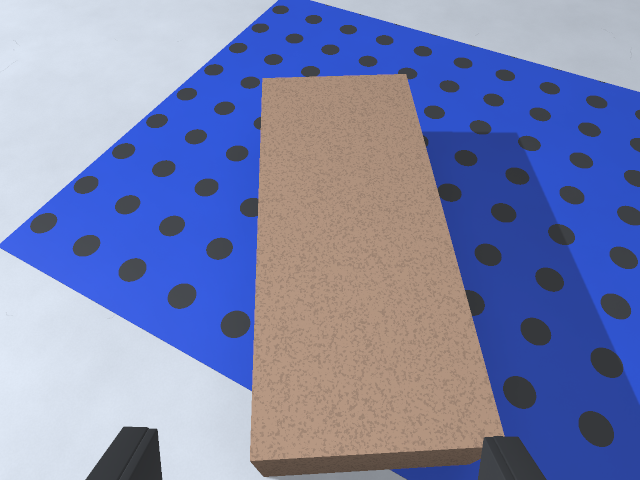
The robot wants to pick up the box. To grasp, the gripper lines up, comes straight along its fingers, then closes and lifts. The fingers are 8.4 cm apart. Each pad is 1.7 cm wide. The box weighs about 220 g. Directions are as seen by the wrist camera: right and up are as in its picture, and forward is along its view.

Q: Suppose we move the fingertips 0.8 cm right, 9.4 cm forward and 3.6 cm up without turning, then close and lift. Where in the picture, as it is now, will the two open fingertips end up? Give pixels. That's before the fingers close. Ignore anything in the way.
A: (249, 282) and (425, 286)

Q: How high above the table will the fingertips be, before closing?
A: 2.7 cm

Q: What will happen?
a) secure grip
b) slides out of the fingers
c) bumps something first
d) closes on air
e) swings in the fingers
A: c

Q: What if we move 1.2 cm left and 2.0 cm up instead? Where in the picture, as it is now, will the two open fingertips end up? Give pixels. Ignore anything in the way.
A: (114, 379) and (432, 387)

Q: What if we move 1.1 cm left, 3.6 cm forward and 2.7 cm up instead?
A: (167, 324) and (409, 330)

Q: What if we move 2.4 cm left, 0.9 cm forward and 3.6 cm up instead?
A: (86, 311) and (382, 318)

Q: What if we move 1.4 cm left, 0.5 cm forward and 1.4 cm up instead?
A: (115, 395) and (420, 403)
